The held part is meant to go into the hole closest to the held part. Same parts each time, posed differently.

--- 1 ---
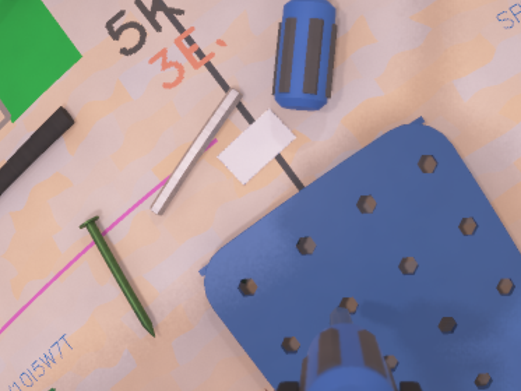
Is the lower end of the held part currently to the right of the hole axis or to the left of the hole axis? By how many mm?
3.6 mm left

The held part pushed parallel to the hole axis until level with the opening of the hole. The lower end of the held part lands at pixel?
(340, 298)

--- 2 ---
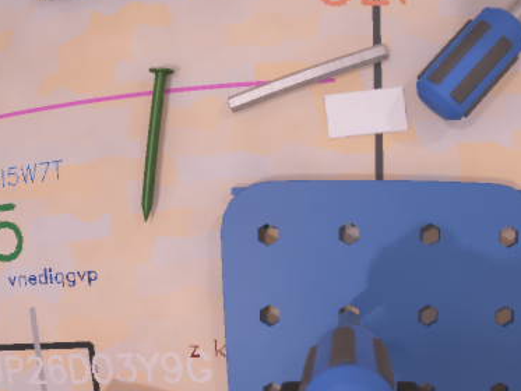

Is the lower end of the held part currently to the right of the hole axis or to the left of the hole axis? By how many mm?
0.0 mm

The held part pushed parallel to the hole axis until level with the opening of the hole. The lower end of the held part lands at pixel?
(348, 315)

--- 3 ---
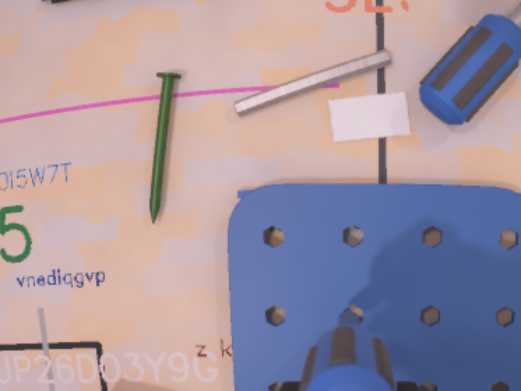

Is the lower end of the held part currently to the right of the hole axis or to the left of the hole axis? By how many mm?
1.6 mm left

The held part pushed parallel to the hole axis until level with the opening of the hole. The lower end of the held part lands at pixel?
(348, 312)

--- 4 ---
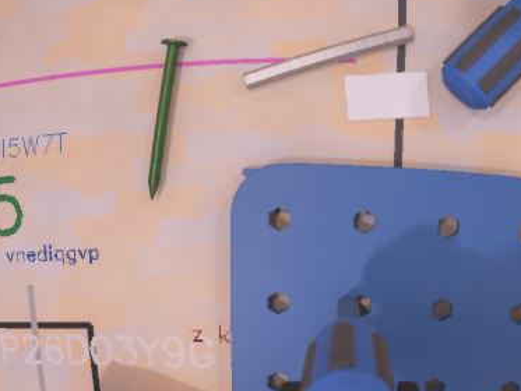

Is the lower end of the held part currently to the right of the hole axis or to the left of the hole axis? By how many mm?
4.5 mm left

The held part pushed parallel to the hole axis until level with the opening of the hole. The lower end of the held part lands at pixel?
(348, 304)
